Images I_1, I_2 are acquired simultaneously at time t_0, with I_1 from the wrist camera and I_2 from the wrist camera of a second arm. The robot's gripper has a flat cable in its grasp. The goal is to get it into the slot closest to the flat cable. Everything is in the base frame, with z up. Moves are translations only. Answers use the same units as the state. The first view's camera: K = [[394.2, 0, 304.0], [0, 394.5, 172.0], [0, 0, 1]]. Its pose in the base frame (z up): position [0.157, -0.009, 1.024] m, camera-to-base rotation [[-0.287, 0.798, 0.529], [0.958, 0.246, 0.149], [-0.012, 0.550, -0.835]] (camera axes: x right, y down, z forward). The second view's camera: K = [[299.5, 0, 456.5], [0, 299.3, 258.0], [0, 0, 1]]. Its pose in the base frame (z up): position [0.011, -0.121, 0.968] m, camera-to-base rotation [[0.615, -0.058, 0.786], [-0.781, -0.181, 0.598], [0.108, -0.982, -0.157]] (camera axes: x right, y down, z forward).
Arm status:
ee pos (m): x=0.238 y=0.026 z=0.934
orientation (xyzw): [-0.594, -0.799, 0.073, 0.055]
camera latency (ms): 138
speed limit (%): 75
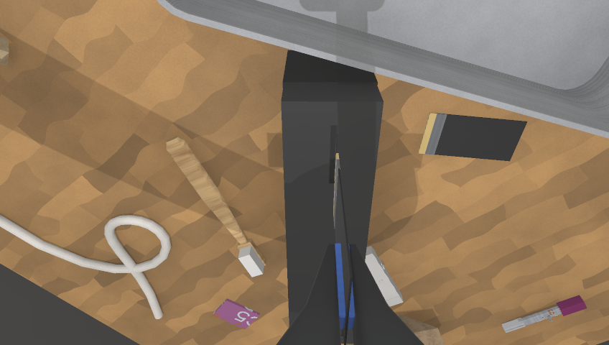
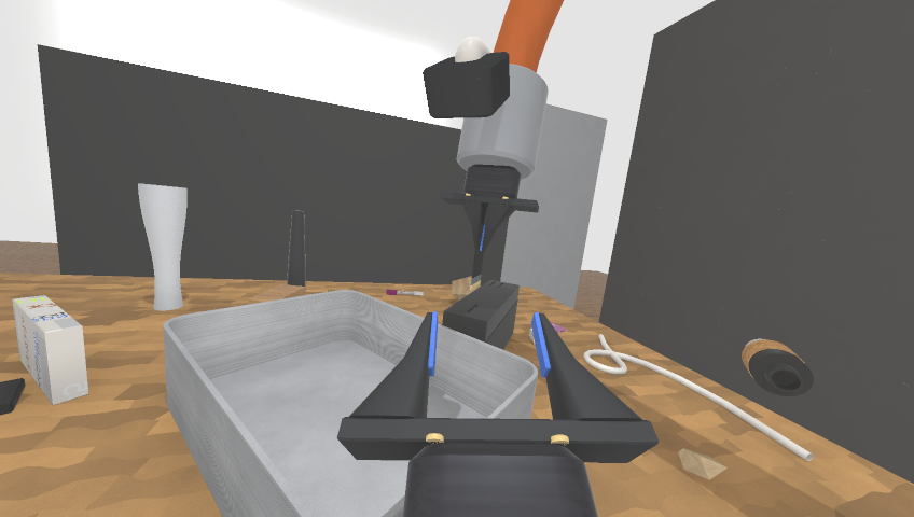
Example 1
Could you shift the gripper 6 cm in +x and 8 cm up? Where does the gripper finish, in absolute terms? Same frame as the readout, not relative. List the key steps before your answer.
Now at x=0.238 y=0.026 z=0.934
Move by x=0.060 y=0.000 z=0.080
x: 0.238 + 0.060 = 0.298
y: 0.026 + 0.000 = 0.026
z: 0.934 + 0.080 = 1.014
=> x=0.298 y=0.026 z=1.014
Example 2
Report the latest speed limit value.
75%
